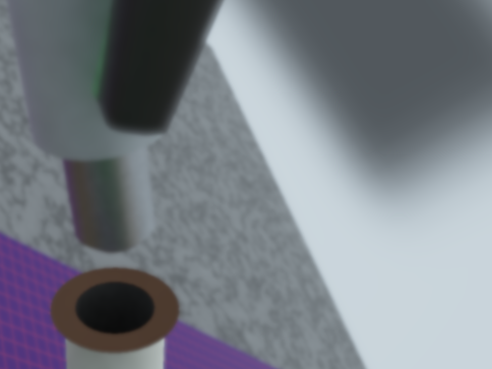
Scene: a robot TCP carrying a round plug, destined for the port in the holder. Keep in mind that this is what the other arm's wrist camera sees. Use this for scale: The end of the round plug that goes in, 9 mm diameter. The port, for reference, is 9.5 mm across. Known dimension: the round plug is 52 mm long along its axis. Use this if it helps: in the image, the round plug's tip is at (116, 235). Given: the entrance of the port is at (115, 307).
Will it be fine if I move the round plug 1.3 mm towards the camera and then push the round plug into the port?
Not yet. That move goes the wrong way. Tilt the round plug's rear end 7 degrees right, pivoting on its tip. Move the round plug 1.3 mm away from the camera. Then guide it straight in.
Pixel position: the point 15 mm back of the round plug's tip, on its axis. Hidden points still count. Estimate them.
(99, 116)
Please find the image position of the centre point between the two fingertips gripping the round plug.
(105, 68)
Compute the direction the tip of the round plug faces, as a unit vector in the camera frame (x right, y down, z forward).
[0.11, 0.89, 0.44]
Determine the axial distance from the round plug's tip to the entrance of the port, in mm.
11.1
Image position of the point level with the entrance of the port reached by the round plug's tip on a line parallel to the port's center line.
(116, 314)
